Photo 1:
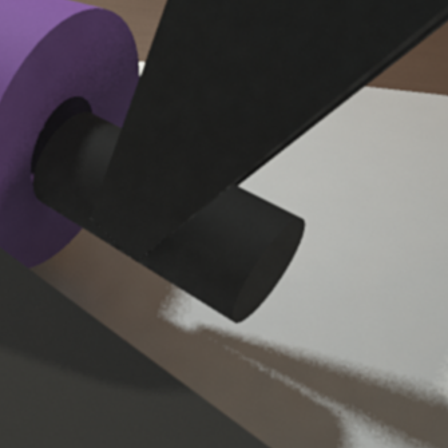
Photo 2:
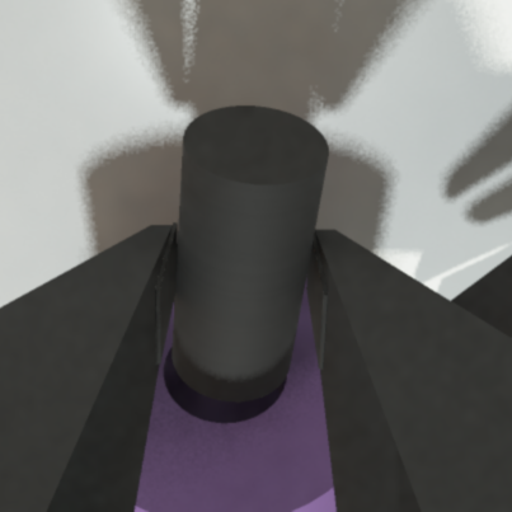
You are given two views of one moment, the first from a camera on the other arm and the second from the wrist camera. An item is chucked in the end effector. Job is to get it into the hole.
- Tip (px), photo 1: x=67, y=158
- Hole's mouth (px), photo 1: x=63, y=147
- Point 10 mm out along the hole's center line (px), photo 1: x=101, y=161
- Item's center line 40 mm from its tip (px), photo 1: x=230, y=250
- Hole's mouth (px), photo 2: x=225, y=369
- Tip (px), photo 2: x=231, y=354
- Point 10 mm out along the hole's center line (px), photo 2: x=225, y=336
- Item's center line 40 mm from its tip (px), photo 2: x=251, y=183
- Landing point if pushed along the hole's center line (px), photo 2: x=231, y=361
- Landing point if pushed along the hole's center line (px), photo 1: x=59, y=155
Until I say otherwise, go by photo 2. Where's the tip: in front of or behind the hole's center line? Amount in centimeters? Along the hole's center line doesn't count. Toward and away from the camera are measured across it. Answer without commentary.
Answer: Behind, 0.17 cm
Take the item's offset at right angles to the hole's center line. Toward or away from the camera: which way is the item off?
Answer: Away from the camera
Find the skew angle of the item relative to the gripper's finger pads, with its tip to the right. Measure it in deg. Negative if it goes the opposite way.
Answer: -4
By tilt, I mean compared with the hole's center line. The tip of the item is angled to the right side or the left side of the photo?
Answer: It is angled to the left side.
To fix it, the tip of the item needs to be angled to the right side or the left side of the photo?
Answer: It needs to be angled to the right side.
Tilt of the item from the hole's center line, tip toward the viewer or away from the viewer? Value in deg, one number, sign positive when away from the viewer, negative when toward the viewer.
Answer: -5
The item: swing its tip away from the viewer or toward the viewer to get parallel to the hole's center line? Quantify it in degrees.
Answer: Away, 5 degrees
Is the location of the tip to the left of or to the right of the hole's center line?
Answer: Right
